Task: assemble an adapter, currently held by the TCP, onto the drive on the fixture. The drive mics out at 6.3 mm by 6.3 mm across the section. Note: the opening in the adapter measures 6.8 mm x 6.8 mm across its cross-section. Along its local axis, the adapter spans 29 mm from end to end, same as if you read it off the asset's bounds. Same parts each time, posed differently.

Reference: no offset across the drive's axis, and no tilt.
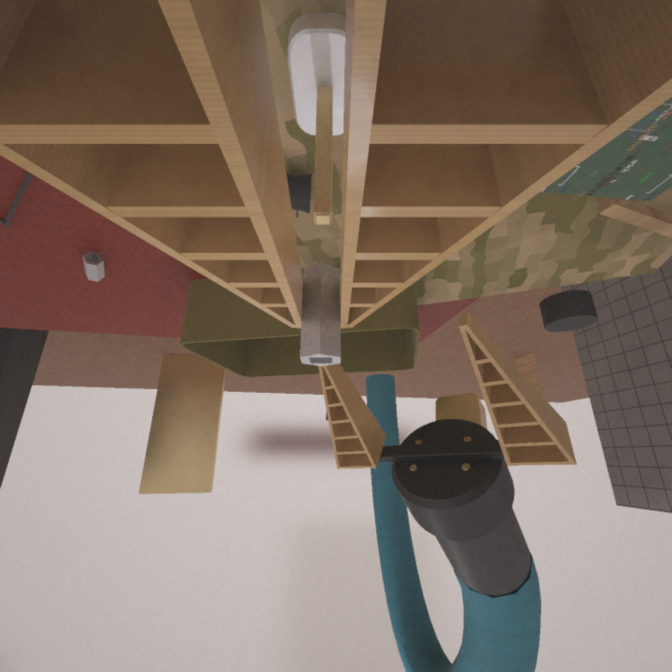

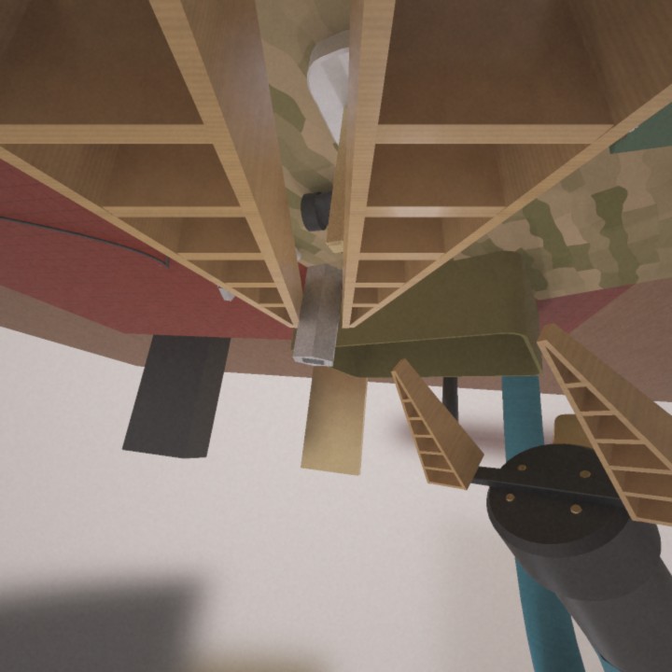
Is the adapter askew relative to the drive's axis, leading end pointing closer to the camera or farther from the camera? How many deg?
Closer, 1°
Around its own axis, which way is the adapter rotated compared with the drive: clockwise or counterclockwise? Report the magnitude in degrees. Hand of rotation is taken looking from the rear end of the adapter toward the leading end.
Clockwise, 24°

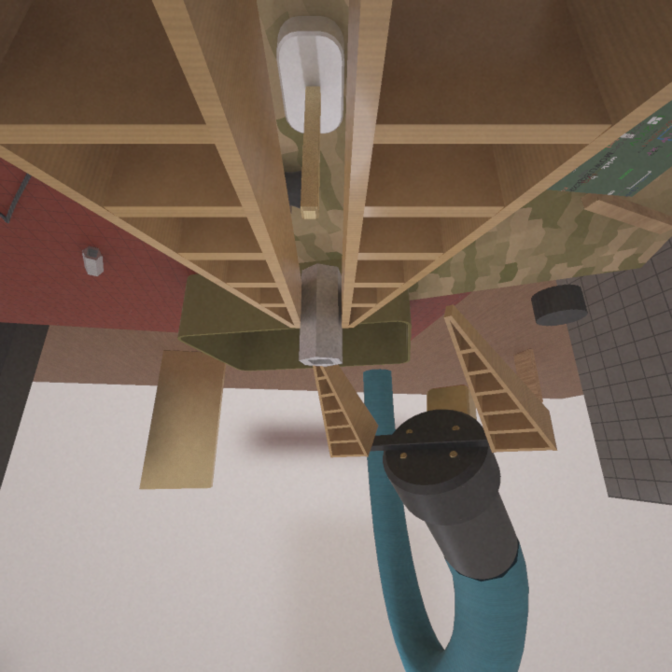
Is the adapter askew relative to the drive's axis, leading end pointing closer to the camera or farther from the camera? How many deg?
Closer, 3°
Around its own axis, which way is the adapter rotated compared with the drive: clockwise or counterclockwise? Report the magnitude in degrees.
Counterclockwise, 11°

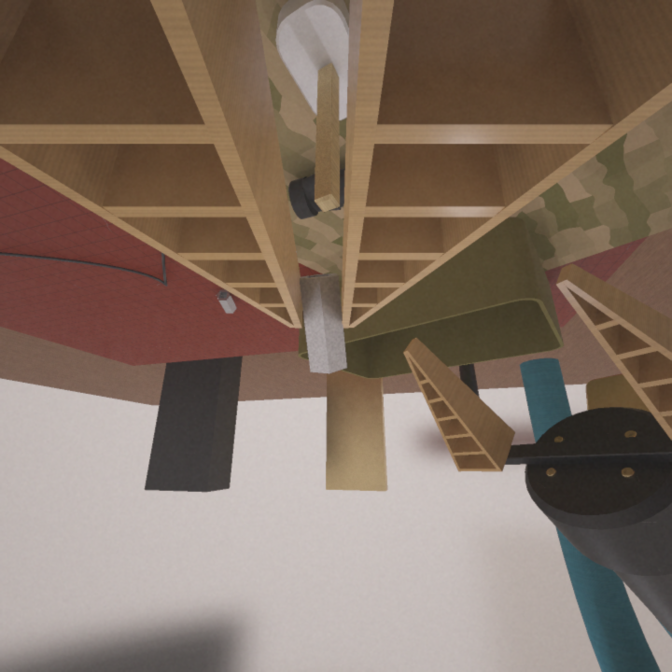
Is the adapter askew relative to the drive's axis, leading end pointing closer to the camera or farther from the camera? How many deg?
Closer, 34°
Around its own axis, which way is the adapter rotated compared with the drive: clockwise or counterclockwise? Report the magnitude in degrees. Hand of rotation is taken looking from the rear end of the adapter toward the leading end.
Clockwise, 30°

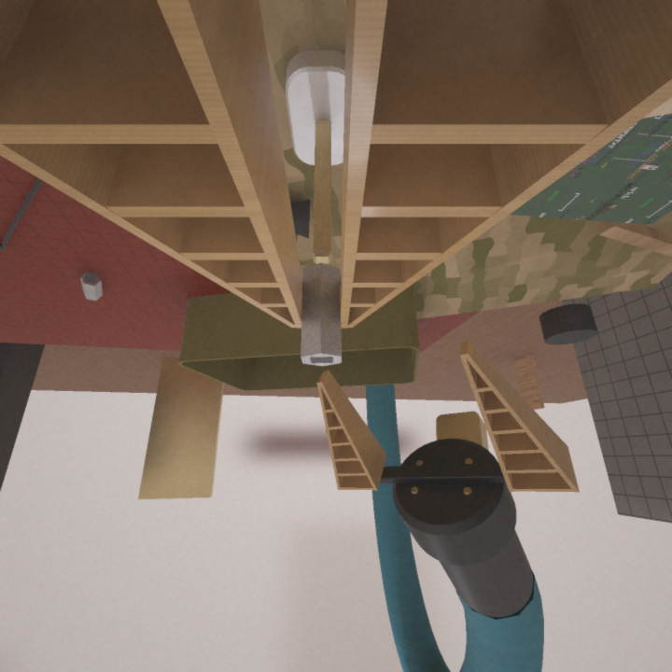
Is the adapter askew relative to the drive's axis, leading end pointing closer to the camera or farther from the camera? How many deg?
0°
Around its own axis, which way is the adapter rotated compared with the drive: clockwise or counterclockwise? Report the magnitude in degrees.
0°

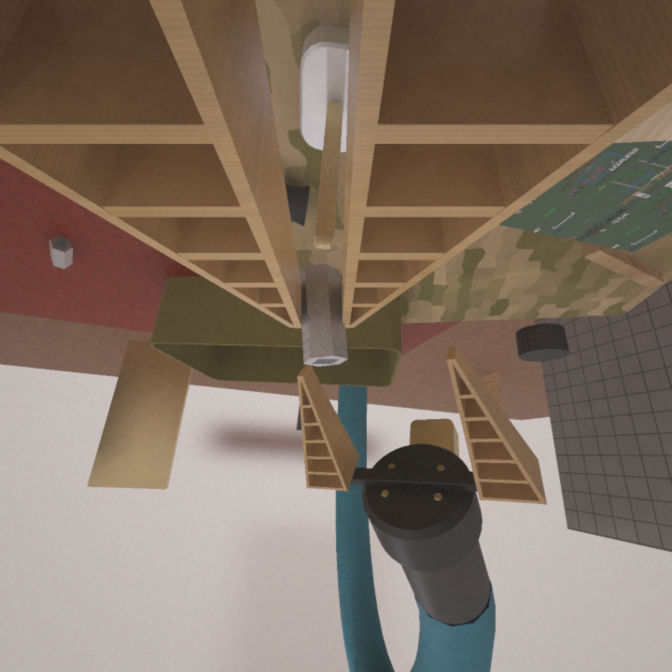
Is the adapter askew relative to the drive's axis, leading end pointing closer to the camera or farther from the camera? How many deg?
Closer, 2°
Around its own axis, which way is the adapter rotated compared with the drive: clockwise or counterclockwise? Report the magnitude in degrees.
Clockwise, 15°

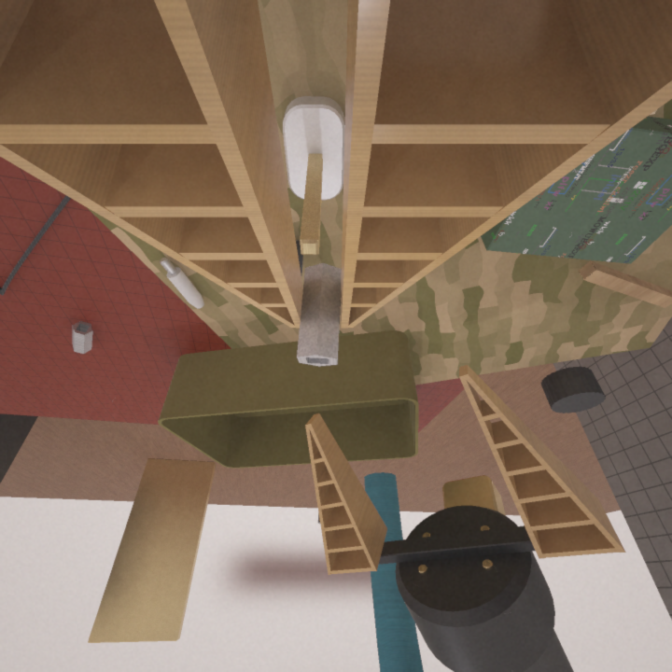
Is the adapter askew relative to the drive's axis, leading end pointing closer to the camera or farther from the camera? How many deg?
Closer, 19°
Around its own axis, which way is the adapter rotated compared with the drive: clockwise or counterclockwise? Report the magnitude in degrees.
0°
